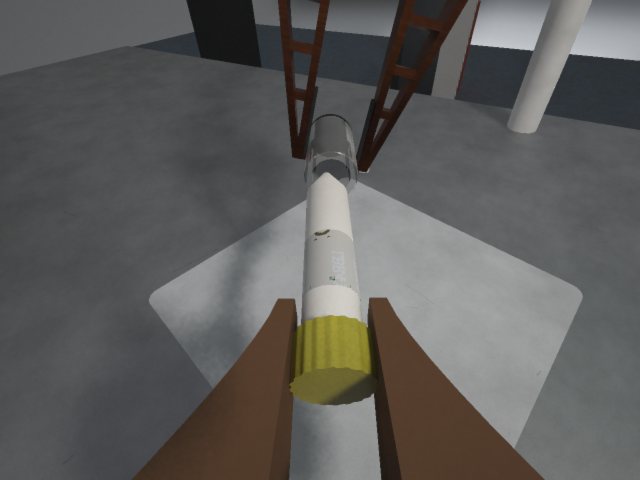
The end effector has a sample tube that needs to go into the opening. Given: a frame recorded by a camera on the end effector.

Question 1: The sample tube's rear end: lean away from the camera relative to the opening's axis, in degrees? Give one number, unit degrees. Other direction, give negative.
2
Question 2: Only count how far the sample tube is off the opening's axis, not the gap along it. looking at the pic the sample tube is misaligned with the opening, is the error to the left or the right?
to the left
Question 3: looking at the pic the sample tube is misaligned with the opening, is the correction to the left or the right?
to the right
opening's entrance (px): (331, 176)
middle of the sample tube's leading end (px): (326, 176)
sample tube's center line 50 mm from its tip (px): (329, 258)
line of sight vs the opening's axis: 30°
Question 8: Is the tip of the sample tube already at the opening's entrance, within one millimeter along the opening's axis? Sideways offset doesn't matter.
yes
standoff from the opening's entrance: 0.2 mm
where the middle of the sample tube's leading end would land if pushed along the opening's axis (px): (326, 176)
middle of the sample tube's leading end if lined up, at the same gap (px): (331, 177)
